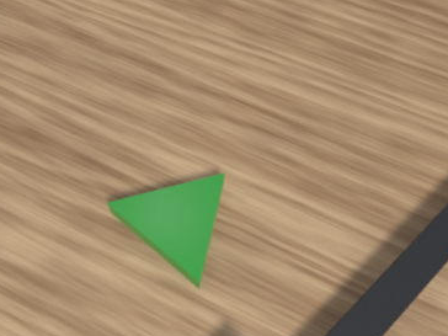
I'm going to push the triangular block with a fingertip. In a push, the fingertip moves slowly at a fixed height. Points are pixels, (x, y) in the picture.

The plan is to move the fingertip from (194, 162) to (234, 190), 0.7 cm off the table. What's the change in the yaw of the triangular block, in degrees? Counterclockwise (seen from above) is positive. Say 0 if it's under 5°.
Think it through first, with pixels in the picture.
In the picture, it goes mostly right.
The center of mass is at (177, 222).
The push's line passes above the center of mass.
Pushing right, above the center of mass, turns it clockwise.
Answer: -19
